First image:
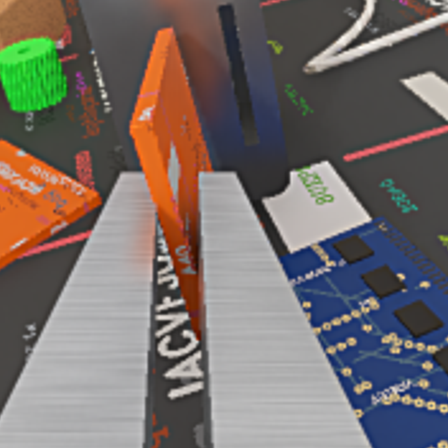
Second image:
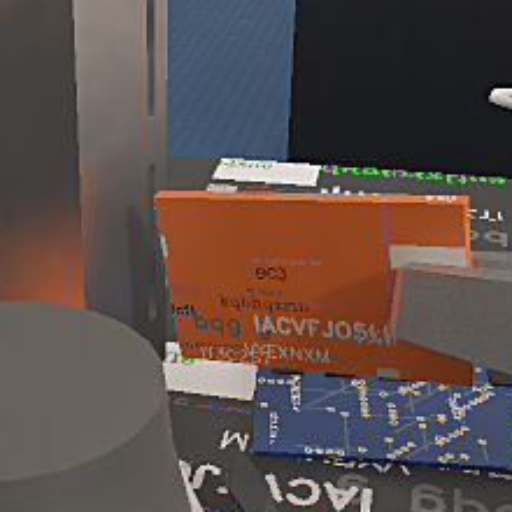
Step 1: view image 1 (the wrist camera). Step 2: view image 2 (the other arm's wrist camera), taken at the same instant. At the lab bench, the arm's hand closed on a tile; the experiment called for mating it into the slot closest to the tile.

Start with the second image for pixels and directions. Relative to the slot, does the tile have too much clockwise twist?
No.
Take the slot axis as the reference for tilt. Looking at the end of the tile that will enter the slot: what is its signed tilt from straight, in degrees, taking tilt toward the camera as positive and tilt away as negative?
-5°
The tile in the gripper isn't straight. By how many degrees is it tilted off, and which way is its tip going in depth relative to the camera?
5°, tip away from the camera
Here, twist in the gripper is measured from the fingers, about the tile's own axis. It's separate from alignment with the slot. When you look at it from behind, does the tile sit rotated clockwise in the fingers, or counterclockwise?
counterclockwise
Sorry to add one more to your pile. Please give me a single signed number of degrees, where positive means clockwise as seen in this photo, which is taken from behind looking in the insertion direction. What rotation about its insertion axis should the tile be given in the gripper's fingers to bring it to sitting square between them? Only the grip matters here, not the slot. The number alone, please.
15
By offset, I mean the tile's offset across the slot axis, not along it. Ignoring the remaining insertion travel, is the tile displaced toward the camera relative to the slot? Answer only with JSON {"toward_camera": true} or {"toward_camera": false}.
{"toward_camera": true}
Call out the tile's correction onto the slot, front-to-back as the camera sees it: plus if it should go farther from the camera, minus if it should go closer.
+13.0 mm
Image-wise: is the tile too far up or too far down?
Too far down
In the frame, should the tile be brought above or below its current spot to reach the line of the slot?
Above
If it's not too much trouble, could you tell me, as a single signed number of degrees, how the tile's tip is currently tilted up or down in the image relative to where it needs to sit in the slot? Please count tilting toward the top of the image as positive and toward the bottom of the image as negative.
-7°
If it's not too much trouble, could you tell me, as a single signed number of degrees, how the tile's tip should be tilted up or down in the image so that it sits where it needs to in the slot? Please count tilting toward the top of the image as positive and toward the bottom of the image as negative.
+7°
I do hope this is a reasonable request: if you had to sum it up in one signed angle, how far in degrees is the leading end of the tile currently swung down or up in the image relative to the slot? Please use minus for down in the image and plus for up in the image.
-7°
